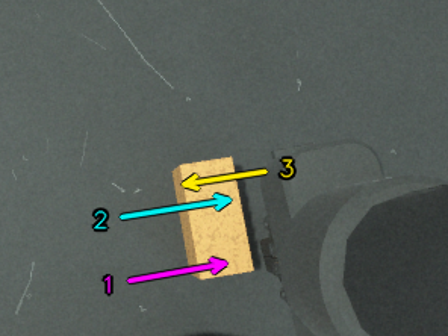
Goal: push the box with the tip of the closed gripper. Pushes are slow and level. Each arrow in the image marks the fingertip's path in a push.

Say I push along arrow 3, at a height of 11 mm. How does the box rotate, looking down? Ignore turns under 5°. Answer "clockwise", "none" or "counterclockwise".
counterclockwise
